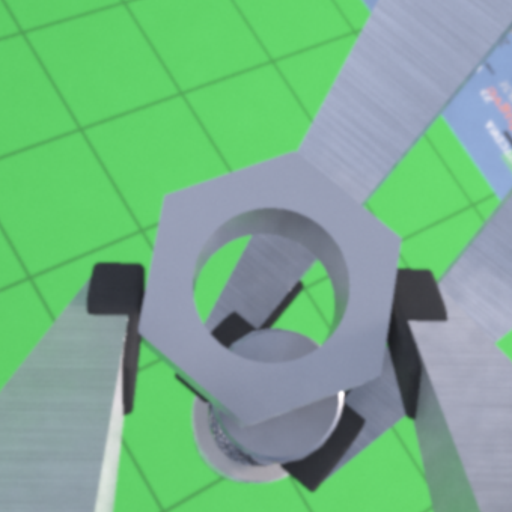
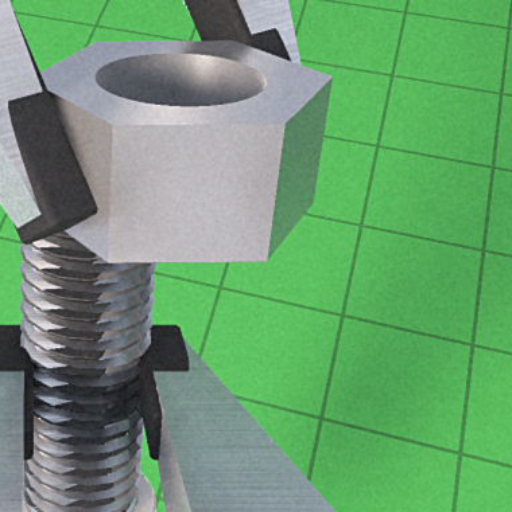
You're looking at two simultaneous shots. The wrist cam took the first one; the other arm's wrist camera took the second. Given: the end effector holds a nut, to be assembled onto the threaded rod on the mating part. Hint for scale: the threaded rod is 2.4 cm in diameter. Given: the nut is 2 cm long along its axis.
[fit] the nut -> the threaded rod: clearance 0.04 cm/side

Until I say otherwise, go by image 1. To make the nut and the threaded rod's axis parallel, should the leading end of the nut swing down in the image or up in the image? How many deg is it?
down, 1°
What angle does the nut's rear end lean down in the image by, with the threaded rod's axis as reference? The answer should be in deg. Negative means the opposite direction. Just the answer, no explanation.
1
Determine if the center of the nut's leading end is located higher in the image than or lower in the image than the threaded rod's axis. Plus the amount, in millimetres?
higher, 16 mm
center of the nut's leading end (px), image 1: [264, 302]
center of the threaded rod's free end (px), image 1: [277, 393]
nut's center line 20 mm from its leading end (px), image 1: [271, 284]
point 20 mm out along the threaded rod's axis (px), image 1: [286, 384]
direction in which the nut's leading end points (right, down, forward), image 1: [-0.05, 0.18, 0.98]
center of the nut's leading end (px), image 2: [170, 205]
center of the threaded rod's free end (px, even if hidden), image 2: [90, 187]
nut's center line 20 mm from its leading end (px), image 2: [179, 80]
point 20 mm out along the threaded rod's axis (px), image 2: [94, 69]
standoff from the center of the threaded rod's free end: 2 mm
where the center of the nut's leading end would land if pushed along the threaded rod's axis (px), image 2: [170, 215]
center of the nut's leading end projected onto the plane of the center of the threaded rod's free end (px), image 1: [263, 304]
